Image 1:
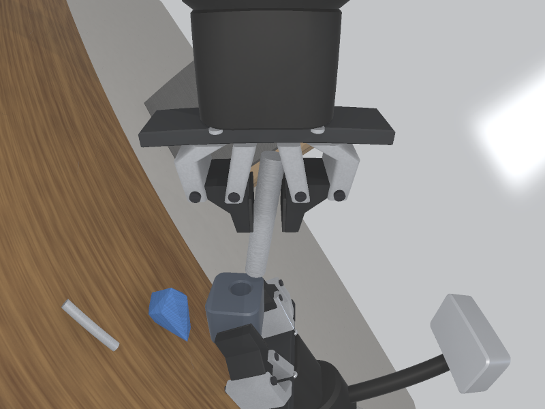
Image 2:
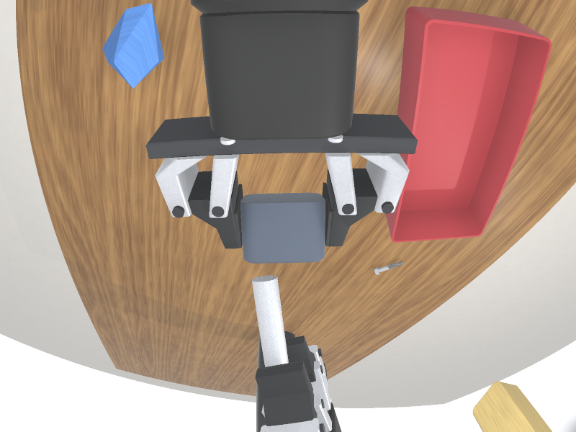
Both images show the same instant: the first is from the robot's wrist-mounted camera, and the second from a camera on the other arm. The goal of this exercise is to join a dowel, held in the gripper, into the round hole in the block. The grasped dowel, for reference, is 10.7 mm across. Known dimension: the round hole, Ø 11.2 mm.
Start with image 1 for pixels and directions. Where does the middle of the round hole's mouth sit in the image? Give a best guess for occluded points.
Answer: (240, 287)
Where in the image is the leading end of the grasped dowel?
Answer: (255, 270)
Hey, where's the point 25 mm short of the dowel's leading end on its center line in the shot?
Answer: (261, 232)
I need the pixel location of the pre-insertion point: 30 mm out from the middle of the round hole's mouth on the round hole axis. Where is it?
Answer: (237, 238)
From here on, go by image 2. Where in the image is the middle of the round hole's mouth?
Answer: (276, 254)
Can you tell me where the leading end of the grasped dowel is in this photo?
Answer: (264, 278)
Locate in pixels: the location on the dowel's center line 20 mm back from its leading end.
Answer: (270, 322)
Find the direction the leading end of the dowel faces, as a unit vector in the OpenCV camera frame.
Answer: [-0.12, -0.99, -0.05]
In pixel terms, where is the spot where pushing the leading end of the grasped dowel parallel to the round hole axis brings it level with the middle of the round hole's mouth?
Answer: (263, 260)
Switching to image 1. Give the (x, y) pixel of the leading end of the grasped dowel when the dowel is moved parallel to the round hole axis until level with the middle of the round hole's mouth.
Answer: (255, 282)
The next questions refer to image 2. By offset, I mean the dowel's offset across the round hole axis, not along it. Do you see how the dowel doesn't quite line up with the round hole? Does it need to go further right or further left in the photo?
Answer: It needs to go further right.
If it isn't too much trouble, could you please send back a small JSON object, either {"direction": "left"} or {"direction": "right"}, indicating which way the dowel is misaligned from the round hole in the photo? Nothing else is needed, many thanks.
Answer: {"direction": "left"}
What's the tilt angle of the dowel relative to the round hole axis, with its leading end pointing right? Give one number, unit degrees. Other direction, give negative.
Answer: -5
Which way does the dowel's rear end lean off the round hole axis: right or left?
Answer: right
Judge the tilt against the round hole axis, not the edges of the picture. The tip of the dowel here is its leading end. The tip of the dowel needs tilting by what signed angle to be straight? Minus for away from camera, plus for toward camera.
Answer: +9°
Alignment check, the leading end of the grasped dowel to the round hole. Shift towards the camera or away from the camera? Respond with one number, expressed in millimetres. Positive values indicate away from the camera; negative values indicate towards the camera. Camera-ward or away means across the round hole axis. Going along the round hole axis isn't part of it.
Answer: +7.1
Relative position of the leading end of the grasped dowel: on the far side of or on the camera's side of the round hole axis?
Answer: camera's side
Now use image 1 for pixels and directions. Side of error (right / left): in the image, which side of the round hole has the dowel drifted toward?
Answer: Right
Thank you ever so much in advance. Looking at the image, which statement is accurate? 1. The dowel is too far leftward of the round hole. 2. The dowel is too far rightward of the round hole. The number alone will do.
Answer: 2
